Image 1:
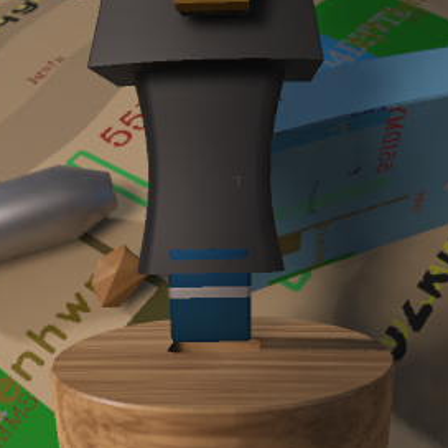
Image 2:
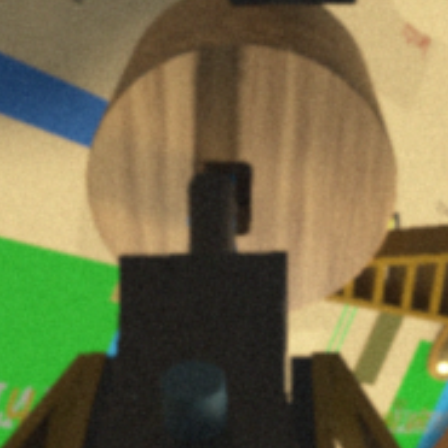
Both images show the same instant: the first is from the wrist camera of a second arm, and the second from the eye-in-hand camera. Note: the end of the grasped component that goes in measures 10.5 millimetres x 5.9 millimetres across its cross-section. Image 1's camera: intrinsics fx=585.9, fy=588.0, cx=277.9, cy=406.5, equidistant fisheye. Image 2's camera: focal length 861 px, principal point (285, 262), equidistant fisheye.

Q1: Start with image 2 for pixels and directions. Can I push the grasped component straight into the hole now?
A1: No. Swing the grasped component's back end 2.0° to the left, pivoting on its tip. Roll it 2.4° clockwise, as seen from its back end. Move the grasped component 1.5 mm to the right and 0.7 mm toward the viewer. Then slide it straight in.
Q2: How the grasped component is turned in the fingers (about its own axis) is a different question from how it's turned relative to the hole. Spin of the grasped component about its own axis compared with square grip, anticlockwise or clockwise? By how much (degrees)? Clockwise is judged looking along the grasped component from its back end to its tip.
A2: 0.4° clockwise
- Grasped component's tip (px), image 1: (212, 336)
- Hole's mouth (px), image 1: (215, 345)
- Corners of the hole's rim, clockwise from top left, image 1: (175, 339), (261, 339), (259, 352), (165, 352)
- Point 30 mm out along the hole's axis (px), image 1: (212, 114)
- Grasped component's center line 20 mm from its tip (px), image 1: (209, 185)
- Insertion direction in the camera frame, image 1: [-0.01, 0.94, 0.35]
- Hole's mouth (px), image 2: (225, 199)
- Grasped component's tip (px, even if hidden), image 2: (214, 205)
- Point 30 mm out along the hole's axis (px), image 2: (214, 324)
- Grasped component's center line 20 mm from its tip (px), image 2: (211, 283)
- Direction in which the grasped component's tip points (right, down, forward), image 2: [-0.05, -0.53, 0.85]
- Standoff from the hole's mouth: 0.9 mm
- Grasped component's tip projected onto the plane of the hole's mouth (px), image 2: (214, 202)
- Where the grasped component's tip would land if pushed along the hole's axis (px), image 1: (212, 342)
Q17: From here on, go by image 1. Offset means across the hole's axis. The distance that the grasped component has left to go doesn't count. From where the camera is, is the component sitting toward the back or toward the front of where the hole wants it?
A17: back
